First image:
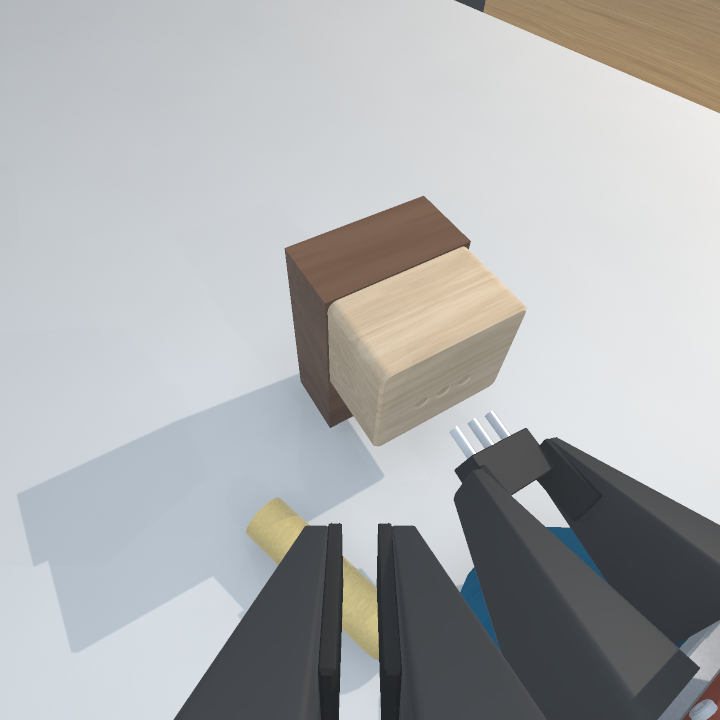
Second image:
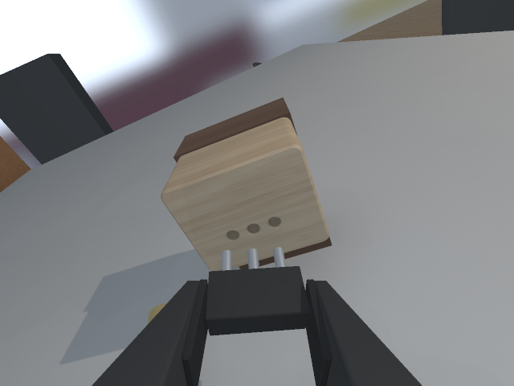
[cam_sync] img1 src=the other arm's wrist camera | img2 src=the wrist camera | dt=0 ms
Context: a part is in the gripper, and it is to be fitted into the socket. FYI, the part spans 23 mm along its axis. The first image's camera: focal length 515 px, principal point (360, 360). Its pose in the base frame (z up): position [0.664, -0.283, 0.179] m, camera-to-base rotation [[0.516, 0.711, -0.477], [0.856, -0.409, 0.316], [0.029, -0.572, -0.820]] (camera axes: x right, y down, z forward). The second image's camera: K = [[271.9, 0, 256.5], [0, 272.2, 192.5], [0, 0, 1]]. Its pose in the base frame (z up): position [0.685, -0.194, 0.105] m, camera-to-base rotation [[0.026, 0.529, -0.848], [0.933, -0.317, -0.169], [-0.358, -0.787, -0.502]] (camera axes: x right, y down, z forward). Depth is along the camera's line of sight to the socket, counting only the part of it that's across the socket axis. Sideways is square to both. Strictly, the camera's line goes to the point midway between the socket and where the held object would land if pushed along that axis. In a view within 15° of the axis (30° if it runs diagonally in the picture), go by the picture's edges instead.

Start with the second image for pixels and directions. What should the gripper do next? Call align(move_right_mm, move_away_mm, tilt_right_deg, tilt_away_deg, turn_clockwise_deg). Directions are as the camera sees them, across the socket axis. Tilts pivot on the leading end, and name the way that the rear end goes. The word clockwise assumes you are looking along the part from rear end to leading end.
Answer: align(0.5, 1.7, -3, -8, -21)
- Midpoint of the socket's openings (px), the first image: (443, 391)
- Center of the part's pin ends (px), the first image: (472, 421)
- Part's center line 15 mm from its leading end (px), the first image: (503, 465)
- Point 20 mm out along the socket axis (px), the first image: (485, 443)
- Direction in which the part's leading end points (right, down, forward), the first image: [-0.51, -0.78, 0.36]
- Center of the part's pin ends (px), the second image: (252, 251)
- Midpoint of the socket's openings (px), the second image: (253, 229)
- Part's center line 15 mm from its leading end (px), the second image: (256, 296)
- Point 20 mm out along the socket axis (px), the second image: (254, 273)
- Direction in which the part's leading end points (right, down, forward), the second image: [-0.08, -0.63, 0.77]
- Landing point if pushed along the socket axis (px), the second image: (252, 225)
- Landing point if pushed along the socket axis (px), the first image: (445, 388)
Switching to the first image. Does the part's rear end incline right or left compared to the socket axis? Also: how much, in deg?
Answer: 3.7 deg left
